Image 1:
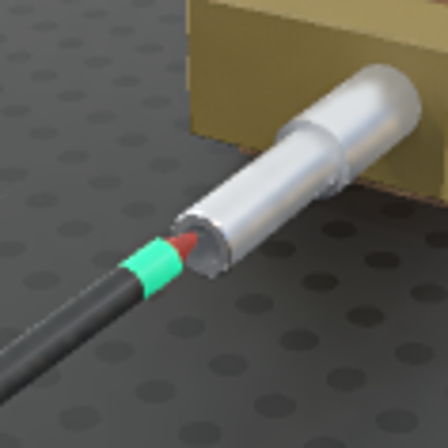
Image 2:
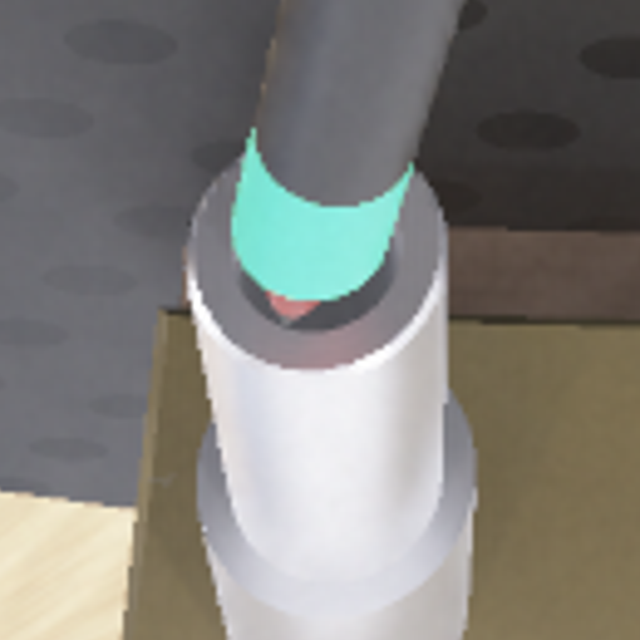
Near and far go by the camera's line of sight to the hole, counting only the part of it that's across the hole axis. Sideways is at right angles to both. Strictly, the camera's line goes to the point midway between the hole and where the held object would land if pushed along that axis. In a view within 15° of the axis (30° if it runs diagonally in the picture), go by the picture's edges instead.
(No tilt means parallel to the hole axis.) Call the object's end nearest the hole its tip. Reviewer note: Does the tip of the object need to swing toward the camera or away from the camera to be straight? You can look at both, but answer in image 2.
The tip needs to swing 5° away from the camera.

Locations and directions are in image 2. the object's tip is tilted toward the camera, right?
yes

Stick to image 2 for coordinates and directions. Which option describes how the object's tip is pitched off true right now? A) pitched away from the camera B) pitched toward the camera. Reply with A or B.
B

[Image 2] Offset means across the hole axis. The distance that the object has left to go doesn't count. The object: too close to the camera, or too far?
Too close

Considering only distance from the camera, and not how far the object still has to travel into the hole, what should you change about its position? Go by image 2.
Move it farther from the camera

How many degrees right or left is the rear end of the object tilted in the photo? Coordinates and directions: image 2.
9° right.

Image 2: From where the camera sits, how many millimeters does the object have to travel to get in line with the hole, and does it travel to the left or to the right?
1.8 mm, to the right
